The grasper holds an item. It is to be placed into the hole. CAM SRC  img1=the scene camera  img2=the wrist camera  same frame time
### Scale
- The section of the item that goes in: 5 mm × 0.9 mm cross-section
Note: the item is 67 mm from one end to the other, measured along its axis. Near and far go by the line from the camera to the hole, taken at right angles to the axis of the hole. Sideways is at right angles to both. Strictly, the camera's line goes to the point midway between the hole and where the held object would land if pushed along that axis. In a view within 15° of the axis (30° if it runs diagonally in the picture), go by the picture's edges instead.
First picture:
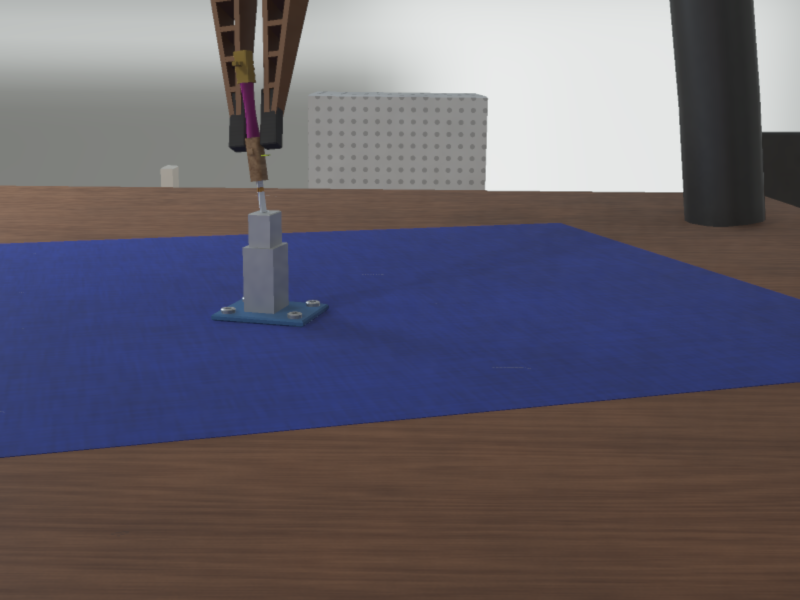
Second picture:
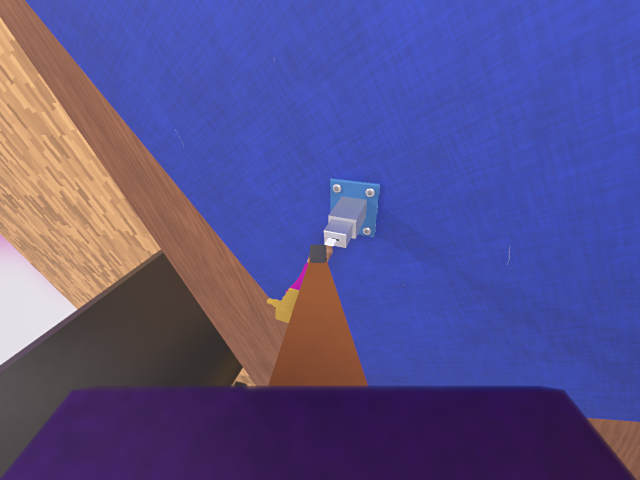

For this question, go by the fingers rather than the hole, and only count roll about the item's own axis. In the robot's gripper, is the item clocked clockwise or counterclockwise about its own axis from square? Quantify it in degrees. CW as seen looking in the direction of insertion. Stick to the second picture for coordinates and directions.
Unclear from this view: somewhere between 24° clockwise and 5° counterclockwise. I'd look again from closer, or from another side.
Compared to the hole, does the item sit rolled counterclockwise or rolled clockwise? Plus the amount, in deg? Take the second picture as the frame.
Unclear from this view: somewhere between 26° clockwise and 2° counterclockwise. I'd look again from closer, or from another side.
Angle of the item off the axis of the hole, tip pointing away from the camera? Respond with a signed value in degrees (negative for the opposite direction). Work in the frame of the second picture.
+8
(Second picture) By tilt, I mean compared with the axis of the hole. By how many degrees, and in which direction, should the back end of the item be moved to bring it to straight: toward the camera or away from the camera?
8°, away from the camera
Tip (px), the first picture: [263, 212]
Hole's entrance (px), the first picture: [264, 212]
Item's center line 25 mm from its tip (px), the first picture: [255, 152]
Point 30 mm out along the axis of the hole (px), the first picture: [263, 140]
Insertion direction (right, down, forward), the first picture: [-0.01, 0.97, 0.23]
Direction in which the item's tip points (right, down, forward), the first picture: [0.11, 0.98, 0.15]
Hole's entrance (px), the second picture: [334, 239]
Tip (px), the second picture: [332, 239]
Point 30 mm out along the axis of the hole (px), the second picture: [315, 272]
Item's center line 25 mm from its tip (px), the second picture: [318, 260]
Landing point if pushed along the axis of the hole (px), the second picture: [332, 239]
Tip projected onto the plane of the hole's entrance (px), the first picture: [263, 212]
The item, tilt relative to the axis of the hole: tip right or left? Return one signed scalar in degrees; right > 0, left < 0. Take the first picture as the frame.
+6
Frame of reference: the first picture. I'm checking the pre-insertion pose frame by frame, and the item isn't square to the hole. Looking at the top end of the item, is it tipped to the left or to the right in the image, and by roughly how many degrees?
To the left, about 6°
